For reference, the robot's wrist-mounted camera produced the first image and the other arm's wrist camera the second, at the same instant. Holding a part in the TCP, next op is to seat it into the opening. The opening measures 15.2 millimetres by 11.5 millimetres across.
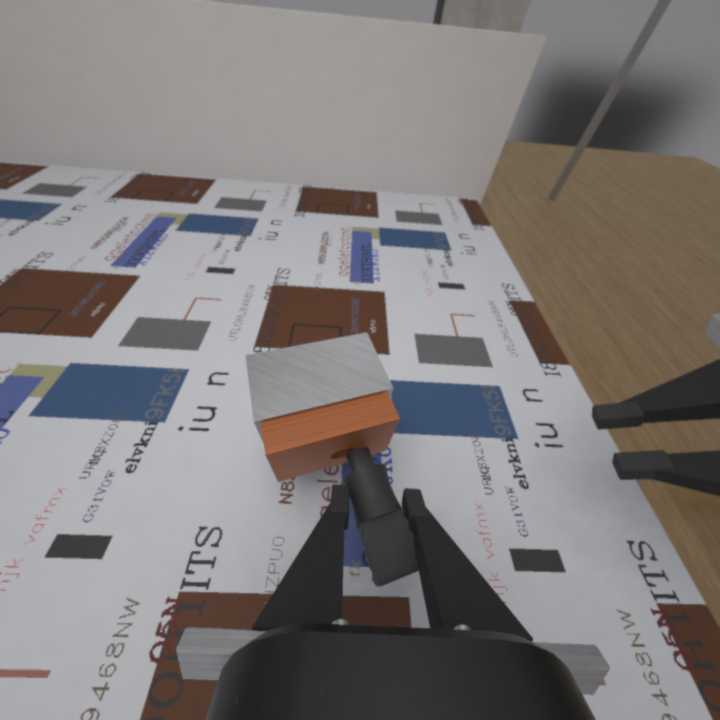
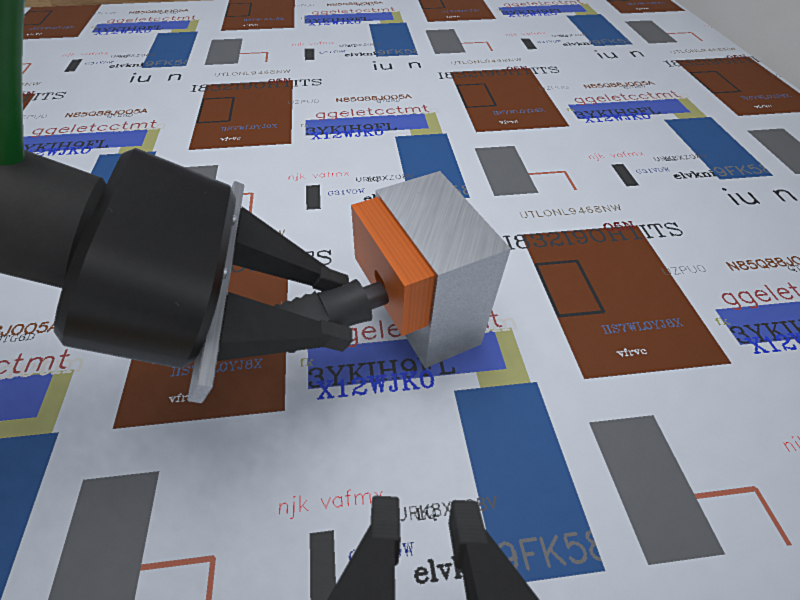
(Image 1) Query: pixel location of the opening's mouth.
[343, 453]
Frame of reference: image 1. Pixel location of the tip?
[357, 451]
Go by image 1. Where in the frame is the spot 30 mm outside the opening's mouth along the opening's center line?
[360, 509]
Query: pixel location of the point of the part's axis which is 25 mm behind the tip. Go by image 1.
[372, 496]
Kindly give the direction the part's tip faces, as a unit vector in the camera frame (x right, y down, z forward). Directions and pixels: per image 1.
[-0.30, -0.77, 0.56]
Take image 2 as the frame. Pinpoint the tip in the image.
[383, 292]
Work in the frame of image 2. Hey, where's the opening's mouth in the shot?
[380, 282]
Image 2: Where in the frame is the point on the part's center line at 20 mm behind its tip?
[350, 304]
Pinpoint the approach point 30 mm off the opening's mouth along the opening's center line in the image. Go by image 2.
[330, 299]
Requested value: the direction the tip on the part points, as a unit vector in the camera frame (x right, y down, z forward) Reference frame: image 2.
[0.90, -0.34, 0.26]
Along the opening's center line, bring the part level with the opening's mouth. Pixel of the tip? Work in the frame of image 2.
[385, 291]
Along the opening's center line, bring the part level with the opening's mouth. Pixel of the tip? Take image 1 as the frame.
[356, 449]
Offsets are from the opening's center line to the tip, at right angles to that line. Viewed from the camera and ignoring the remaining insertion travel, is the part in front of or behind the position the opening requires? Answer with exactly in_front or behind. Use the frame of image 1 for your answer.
behind
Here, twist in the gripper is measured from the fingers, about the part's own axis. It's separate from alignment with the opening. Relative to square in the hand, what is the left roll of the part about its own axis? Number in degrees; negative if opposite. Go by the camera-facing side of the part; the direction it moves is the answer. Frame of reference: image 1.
-1
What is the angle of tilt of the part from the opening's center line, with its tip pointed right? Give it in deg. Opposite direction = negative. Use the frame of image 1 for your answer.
0
